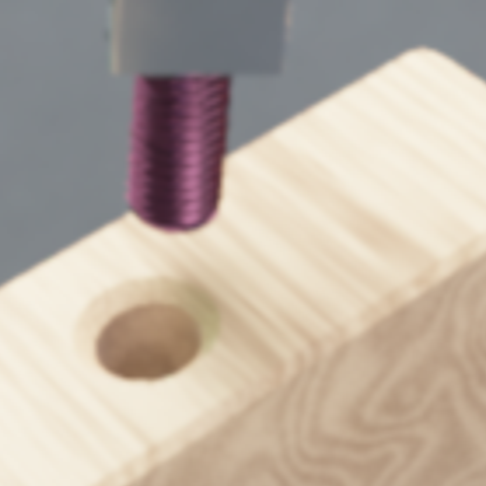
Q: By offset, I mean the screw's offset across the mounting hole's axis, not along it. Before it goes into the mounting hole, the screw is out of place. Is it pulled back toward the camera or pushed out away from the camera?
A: Pushed out
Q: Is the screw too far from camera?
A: Yes
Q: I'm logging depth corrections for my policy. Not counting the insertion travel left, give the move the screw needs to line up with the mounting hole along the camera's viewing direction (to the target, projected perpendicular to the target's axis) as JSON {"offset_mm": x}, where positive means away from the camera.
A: {"offset_mm": -9}
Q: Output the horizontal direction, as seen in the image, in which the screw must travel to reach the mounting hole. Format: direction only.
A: left
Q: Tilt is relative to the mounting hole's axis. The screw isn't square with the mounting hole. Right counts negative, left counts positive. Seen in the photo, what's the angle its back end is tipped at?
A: -9°
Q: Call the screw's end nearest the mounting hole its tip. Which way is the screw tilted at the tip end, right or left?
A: Left
